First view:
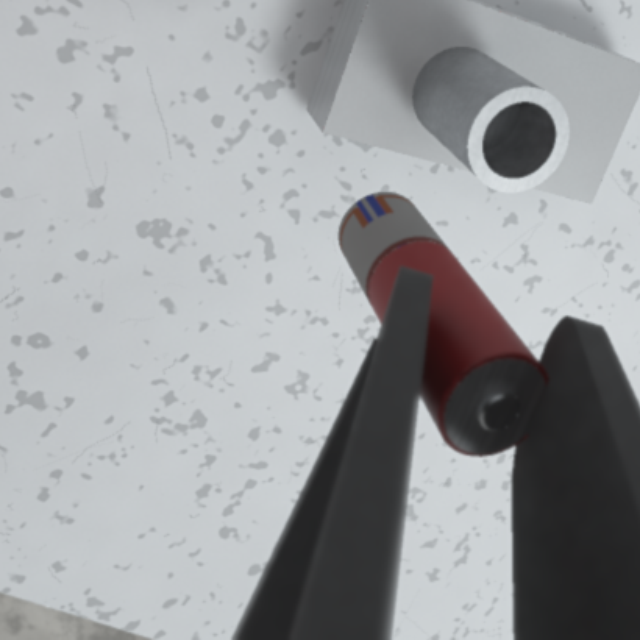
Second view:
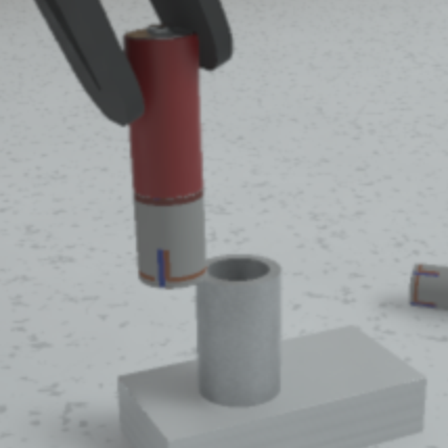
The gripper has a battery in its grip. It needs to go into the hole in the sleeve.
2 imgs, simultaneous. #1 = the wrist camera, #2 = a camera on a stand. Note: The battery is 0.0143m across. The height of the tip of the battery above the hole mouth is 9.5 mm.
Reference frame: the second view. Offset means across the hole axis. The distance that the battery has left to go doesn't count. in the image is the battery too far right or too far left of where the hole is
too far left
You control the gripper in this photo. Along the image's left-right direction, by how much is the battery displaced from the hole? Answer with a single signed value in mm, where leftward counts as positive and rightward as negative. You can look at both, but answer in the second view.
+14.5 mm
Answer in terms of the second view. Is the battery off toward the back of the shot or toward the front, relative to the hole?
Toward the front
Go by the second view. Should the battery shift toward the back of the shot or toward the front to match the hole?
Toward the back
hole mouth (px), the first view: [519, 140]
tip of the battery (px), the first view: [379, 230]
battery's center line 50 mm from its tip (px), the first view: [496, 407]
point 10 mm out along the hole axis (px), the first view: [543, 159]
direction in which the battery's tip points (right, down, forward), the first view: [-0.36, -0.35, 0.87]
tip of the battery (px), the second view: [172, 277]
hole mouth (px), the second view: [238, 269]
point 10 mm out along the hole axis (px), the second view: [237, 229]
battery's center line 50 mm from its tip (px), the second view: [160, 32]
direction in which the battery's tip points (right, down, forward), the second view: [0.03, 0.91, 0.41]
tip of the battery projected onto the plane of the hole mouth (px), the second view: [174, 318]
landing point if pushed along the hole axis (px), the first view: [364, 208]
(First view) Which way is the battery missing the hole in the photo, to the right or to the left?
It's missing it to the left.
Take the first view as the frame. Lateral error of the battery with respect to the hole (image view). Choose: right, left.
Left
